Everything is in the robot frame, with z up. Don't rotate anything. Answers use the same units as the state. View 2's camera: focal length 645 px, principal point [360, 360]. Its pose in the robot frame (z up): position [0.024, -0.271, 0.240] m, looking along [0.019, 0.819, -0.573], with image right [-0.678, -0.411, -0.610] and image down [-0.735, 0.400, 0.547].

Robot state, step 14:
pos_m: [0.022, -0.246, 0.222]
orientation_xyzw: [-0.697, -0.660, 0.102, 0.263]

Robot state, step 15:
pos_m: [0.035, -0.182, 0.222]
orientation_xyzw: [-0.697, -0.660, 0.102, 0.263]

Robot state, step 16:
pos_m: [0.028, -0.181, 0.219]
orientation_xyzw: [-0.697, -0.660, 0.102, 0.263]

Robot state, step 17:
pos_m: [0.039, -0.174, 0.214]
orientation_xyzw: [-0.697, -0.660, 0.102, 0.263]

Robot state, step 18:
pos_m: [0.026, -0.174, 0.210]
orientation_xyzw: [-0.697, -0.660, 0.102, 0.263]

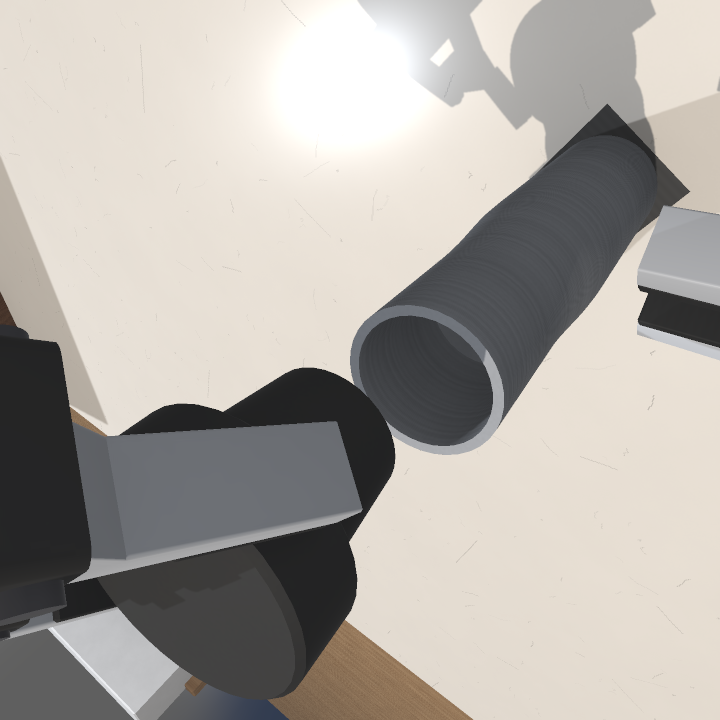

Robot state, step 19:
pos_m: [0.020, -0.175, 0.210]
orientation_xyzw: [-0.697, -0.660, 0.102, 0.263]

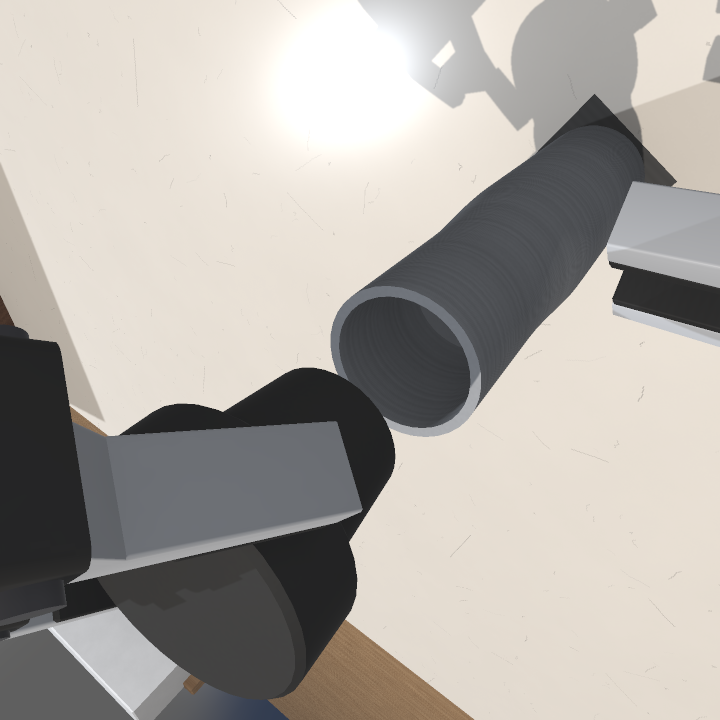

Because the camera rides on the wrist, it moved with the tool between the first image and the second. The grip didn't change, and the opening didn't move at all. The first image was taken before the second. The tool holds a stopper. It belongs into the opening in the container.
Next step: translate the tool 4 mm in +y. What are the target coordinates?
[0.020, -0.171, 0.210]
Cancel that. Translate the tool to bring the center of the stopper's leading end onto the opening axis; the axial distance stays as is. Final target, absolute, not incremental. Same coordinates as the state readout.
[0.020, -0.175, 0.210]
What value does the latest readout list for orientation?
[-0.697, -0.660, 0.102, 0.263]
